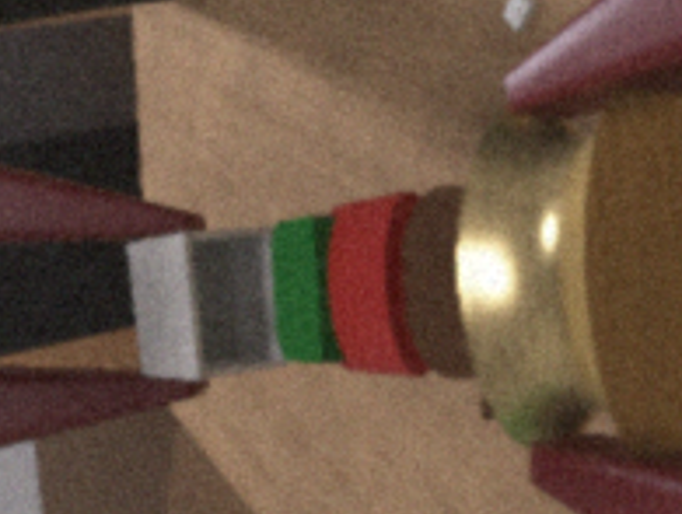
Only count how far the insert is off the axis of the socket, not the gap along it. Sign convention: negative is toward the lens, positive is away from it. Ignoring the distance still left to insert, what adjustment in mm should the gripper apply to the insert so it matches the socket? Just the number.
-1.2
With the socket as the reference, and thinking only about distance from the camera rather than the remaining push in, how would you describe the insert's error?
Further from the camera than the target
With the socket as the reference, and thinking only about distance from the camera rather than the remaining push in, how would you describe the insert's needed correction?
Closer to the camera
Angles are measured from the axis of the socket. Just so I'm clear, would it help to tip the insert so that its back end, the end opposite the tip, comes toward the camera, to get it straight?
No
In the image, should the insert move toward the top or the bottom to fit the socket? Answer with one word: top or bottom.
bottom
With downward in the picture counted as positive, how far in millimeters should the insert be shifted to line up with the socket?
+1.0 mm
